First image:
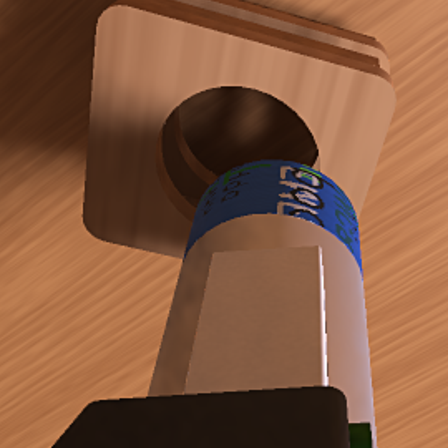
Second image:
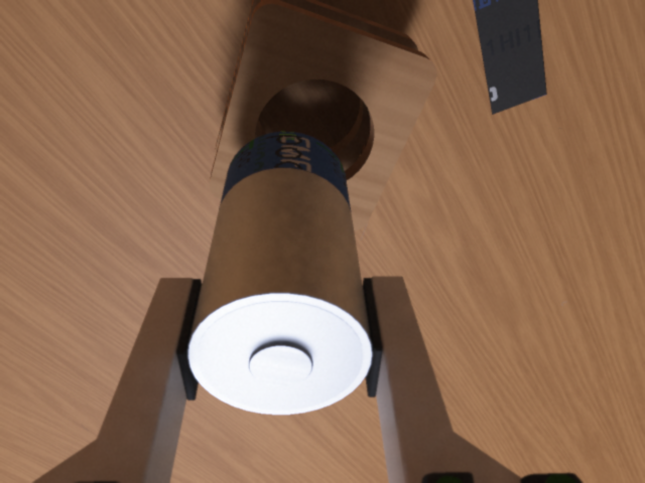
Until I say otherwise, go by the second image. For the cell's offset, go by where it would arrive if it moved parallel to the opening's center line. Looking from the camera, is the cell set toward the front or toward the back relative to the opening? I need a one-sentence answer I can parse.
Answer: It is set toward the back.

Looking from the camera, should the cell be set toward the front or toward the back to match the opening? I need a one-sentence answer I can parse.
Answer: It should be set toward the front.

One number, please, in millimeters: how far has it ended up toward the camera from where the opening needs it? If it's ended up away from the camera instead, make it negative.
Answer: -7.0 mm

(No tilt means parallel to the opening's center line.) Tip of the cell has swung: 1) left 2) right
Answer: 2

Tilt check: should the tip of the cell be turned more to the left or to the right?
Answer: left

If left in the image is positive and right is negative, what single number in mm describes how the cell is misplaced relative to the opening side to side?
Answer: +9.7 mm

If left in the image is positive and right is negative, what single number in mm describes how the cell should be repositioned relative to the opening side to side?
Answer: -9.7 mm
